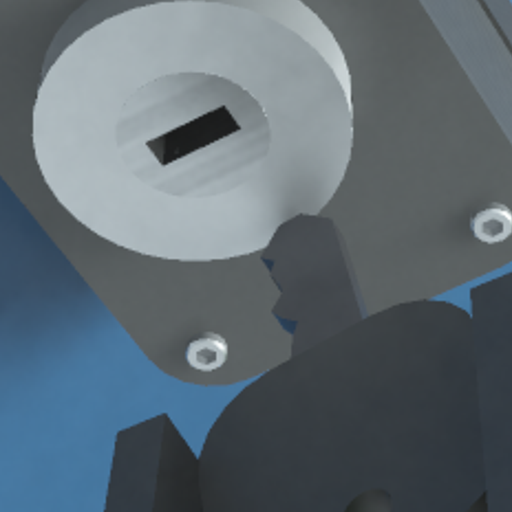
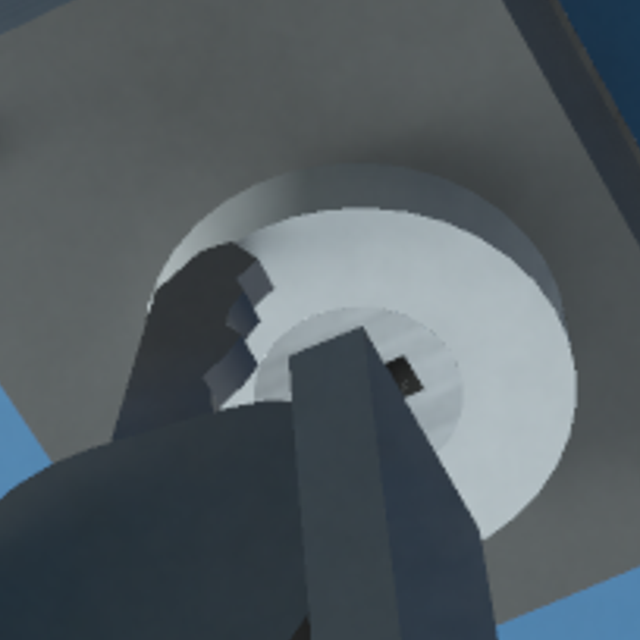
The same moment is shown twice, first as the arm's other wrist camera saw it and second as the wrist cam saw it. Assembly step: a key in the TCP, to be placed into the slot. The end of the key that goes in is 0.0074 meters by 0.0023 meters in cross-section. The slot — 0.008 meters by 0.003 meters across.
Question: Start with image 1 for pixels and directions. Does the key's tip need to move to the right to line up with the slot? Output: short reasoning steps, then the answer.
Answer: Leading end at (295, 228), slot at (193, 135)
Gap along the axis ≈ 0.3 mm
Pushed straight in, it lands at (295, 226)
Its miss has a component of 105.6 px to the right
Scale that way ≈ 11.43 px/mm
Offset = 105.6 / 11.43 = 9.2 mm
So: No
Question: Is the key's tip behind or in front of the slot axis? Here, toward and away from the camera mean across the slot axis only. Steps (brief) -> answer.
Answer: Image 1: leading end at (295, 228), slot at (193, 135)
Image 2: leading end at (223, 260), slot at (358, 396)
Let g be the gap along the axis, d the offset away from image 1's camera, and s the offset to the right in image 1
s ≈ 9.2 mm
In image 1 it looks 7.6 mm out along the axis: 0.59 g + 0.81 d - 0.04 s = 7.6
In image 2 it looks -8.7 mm out along the axis: 0.57 g - 0.81 d - 0.12 s = -8.7
Solving: g = 0.3 mm, d = 9.6 mm
So: Behind
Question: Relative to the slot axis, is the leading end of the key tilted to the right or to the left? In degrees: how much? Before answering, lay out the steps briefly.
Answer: Leading end at (295, 228)
30 mm back along its center line: (357, 452)
If it were straight, that would be at (296, 478)
The difference has a component of 59.2 px to the right
At about 13.26 px/mm, that's 59.2 / 13.26 = 4.5 mm
Its rear end leans asin(4.5 / 30) = 9° that way, so its leading end points to the left
So: Left, 9 degrees
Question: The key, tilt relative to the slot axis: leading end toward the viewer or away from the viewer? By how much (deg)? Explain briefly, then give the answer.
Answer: Leading end at (295, 228)
30 mm back along its center line: (357, 452)
If it were straight, that would be at (296, 478)
The difference has a component of 23.0 px toward the viewer
At about 9.75 px/mm, that's 23.0 / 9.75 = 2.4 mm
Its rear end leans asin(2.4 / 30) = 5° that way, so its leading end points away from the viewer
So: Away, 5 degrees
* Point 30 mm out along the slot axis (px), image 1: (175, 377)
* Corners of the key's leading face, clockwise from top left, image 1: (278, 225), (300, 213), (312, 231), (291, 243)
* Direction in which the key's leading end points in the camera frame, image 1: [-0.18, -0.41, 0.89]
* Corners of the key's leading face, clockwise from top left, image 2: (199, 250), (231, 241), (247, 270), (216, 279)
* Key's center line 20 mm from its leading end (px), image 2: (168, 469)
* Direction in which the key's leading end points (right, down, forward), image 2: [0.18, -0.44, 0.88]
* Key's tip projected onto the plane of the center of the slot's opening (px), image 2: (223, 257)
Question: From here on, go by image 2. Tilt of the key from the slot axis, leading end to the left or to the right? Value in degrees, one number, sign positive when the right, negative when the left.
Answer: +9
